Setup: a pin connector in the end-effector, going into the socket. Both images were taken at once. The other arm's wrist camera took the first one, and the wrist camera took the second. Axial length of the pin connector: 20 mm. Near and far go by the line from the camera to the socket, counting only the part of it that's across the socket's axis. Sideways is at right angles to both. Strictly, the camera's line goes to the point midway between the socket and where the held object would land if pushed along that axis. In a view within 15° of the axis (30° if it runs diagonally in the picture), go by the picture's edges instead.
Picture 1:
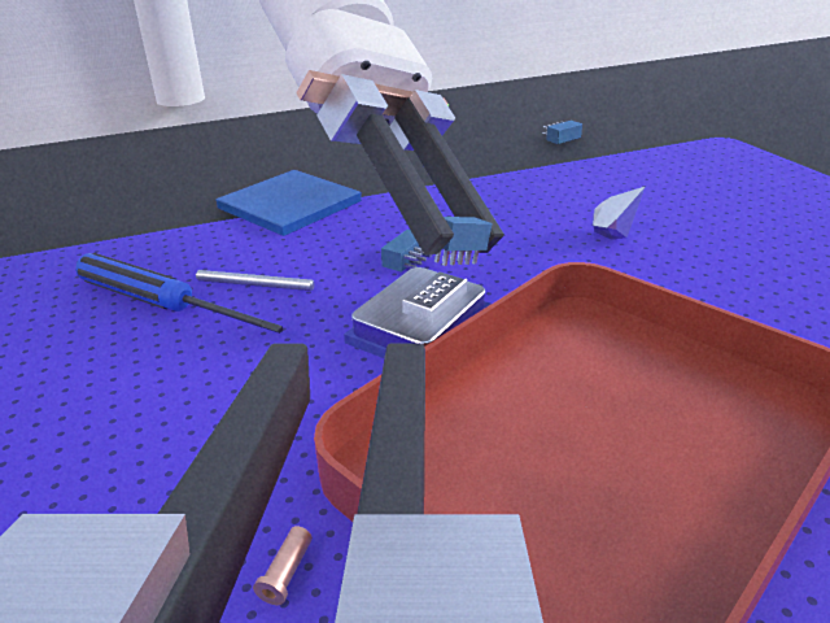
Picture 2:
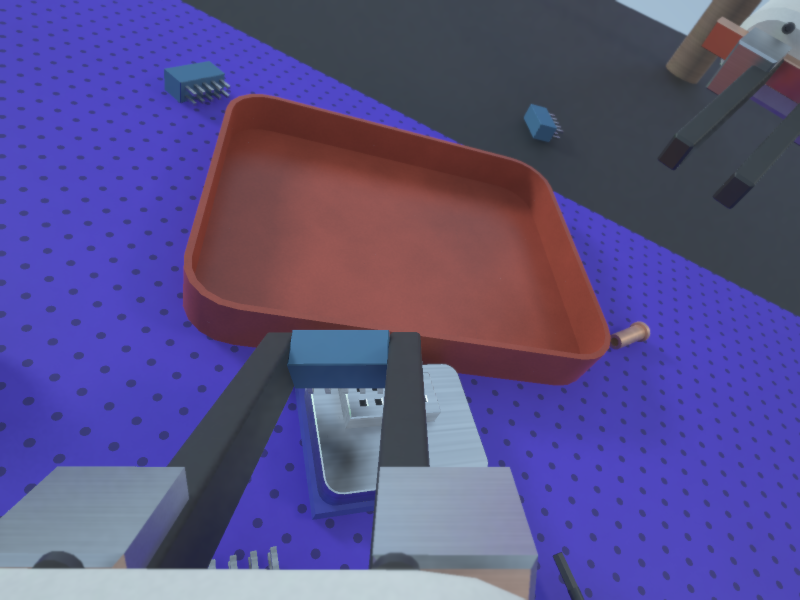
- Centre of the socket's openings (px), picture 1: (435,289)
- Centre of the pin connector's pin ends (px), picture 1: (455,262)
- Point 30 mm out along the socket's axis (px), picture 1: (434,228)
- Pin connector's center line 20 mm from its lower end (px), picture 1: (464,220)
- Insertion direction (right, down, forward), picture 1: [0.02, 0.85, 0.53]
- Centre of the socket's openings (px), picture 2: (392,393)
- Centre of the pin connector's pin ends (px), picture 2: (346,384)
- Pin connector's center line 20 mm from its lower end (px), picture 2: (339,347)
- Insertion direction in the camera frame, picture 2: [-0.31, 0.63, 0.71]
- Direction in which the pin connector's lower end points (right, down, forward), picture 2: [0.01, 0.62, 0.79]
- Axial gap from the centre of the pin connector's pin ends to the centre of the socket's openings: 6.0 mm
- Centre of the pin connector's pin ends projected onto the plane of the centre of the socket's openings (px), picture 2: (341,394)
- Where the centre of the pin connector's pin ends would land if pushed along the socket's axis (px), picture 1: (455,274)

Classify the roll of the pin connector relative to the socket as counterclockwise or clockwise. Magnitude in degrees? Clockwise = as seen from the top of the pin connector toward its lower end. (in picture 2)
Clockwise, 14°

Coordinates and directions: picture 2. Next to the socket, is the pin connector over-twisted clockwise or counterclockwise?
clockwise

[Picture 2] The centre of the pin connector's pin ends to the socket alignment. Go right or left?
Right

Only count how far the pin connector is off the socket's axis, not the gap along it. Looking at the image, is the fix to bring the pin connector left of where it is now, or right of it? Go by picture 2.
The fix is to bring it right.

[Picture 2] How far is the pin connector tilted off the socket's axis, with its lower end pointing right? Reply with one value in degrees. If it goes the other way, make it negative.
+16

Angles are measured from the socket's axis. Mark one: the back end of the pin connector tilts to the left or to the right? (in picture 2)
left

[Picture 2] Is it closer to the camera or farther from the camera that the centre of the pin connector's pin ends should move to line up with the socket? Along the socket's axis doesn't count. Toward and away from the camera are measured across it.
Farther

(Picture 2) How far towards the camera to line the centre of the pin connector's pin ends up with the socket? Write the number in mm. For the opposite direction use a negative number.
-9.2

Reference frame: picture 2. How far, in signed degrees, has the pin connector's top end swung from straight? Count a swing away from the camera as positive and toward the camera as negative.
-11°

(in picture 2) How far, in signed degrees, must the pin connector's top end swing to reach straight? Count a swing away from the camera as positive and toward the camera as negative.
+11°
